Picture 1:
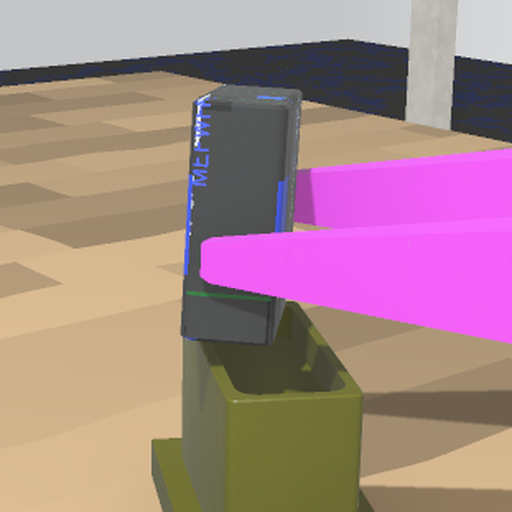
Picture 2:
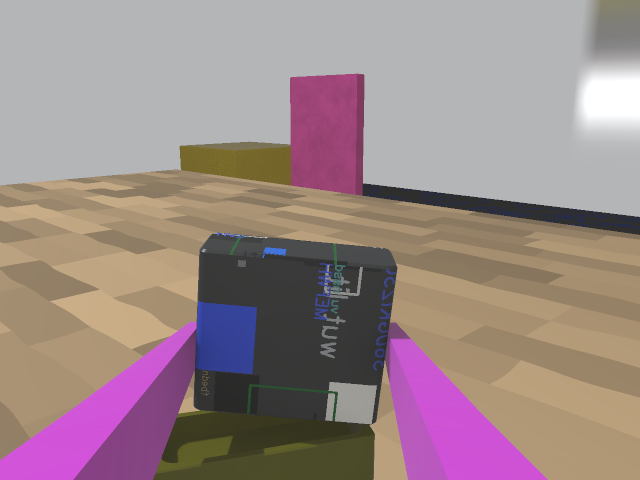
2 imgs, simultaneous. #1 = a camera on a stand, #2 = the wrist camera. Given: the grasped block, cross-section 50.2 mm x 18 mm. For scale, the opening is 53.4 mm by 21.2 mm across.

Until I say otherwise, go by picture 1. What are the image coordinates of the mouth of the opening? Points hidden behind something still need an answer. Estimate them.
x=266, y=345

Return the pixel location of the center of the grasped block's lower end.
x=238, y=315

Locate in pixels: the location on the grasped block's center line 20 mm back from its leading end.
x=244, y=219

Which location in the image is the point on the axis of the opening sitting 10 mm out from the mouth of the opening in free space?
x=267, y=298

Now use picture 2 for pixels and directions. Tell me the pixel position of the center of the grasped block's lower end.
x=286, y=401

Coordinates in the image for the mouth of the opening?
x=260, y=425

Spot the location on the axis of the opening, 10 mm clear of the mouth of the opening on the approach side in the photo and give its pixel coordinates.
x=259, y=392

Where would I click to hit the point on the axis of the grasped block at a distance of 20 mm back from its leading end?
x=292, y=336

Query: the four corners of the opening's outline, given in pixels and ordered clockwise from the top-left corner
x=159, y=420, x=341, y=393, x=365, y=431, x=160, y=465

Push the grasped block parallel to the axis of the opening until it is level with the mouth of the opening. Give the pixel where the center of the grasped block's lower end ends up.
x=286, y=413

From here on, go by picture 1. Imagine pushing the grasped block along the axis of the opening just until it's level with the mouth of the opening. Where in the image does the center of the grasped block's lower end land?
x=237, y=333

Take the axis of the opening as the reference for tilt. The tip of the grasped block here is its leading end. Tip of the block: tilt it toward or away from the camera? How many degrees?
Away, 5.2°

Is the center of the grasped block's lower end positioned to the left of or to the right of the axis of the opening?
Left

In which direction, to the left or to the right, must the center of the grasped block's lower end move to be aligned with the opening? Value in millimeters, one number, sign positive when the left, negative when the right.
-5.8

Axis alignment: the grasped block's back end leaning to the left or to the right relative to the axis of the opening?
Right

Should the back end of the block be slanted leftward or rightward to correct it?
It should be slanted leftward.

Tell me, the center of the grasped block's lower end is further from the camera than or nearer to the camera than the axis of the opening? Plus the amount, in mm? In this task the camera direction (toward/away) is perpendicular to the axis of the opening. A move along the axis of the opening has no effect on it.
Further, 7.3 mm

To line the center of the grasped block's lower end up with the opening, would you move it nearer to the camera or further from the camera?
Nearer

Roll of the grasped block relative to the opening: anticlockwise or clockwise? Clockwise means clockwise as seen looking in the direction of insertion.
Clockwise

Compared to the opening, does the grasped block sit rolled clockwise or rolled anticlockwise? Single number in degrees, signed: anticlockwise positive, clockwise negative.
-16.1

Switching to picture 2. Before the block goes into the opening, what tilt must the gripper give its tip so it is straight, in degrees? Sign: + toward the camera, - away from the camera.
+2.2°

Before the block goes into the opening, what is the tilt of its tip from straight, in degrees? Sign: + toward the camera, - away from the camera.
-2.2°
